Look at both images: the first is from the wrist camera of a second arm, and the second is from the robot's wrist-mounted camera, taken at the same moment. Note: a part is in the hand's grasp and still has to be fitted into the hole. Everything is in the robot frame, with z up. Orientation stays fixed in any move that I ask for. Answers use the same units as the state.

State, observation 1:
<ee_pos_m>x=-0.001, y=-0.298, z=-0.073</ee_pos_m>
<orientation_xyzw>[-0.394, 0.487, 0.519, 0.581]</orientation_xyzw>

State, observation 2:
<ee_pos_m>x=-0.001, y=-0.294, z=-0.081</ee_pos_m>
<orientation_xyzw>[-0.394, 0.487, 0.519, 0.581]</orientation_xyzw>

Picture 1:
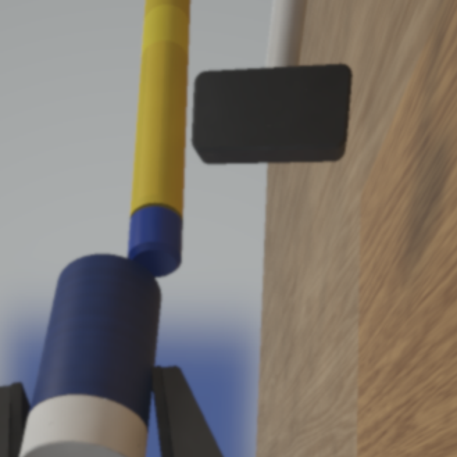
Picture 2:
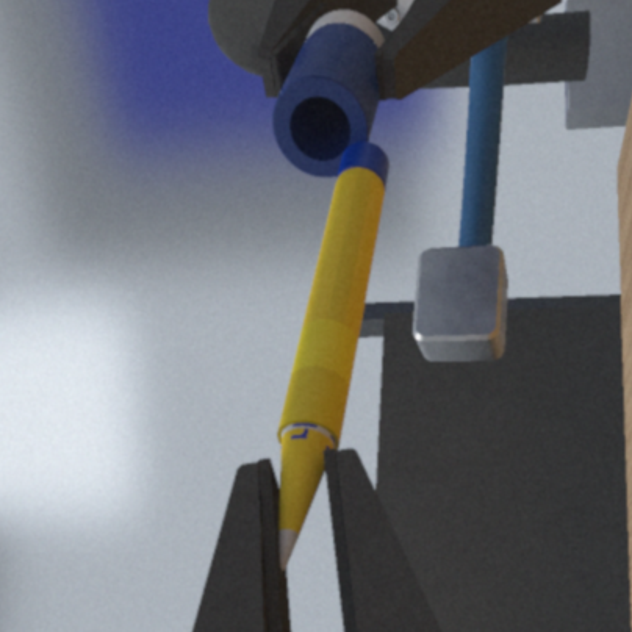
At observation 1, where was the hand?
x=-0.001, y=-0.298, z=-0.073
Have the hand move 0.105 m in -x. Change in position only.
x=-0.105, y=0.000, z=0.000
